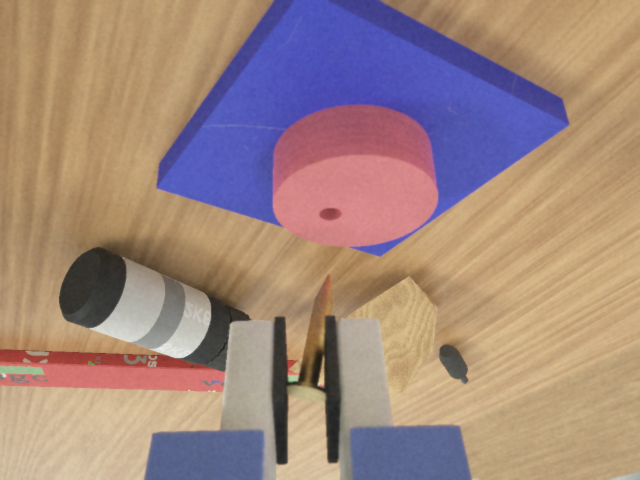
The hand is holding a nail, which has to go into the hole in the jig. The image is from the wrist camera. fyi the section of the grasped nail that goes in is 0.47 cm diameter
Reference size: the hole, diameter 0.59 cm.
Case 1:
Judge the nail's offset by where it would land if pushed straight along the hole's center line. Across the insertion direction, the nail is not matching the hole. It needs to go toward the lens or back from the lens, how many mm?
Toward the lens, 1.1 mm.
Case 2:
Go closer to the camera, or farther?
Closer.
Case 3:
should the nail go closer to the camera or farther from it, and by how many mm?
closer to the camera, 1.1 mm
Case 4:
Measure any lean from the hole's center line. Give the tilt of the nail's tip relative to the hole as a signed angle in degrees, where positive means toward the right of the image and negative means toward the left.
+12.0°
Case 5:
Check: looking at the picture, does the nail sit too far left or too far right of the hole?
Too far left
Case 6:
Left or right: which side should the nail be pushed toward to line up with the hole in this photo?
right
